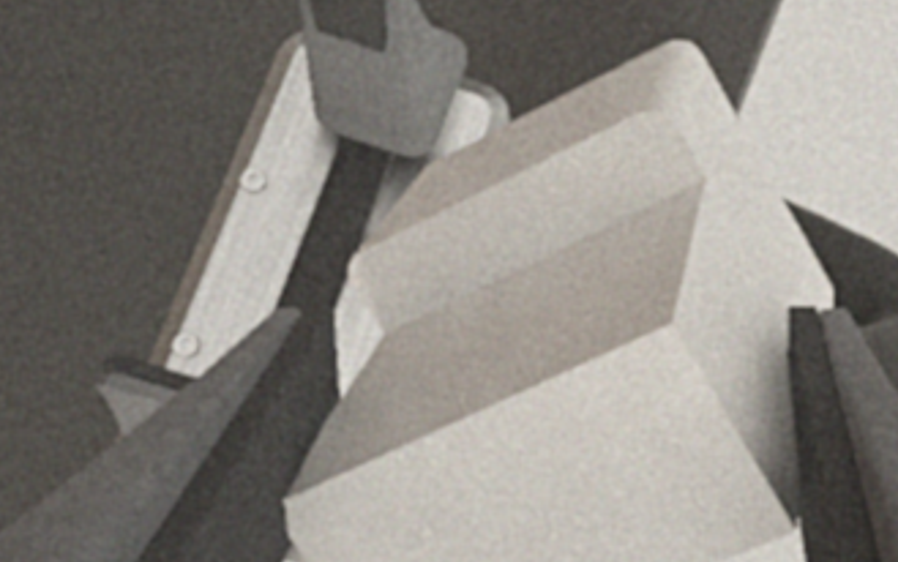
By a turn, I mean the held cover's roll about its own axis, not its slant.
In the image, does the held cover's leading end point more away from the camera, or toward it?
Away
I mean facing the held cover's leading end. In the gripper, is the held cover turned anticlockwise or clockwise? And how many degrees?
29° clockwise
